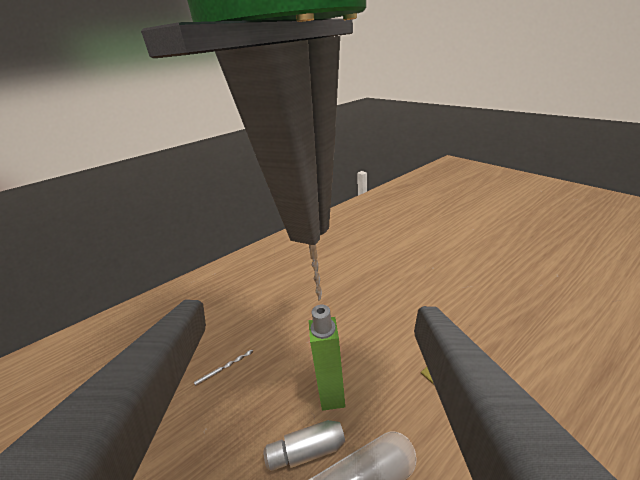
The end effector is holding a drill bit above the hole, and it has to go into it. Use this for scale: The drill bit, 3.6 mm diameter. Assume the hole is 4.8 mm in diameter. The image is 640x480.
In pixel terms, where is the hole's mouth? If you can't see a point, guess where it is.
(320, 310)
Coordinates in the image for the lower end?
(319, 298)
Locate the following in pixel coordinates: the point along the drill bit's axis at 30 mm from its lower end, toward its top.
(313, 254)
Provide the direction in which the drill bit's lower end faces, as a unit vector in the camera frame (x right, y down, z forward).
[0.10, 0.83, 0.54]
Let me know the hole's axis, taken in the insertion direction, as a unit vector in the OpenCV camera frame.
[0.10, 0.83, 0.54]
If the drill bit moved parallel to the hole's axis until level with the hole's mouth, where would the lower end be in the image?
(321, 313)
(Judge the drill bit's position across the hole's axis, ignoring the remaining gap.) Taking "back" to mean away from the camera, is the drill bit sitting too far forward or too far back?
too far forward
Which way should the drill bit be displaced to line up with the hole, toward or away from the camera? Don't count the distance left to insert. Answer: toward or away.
away
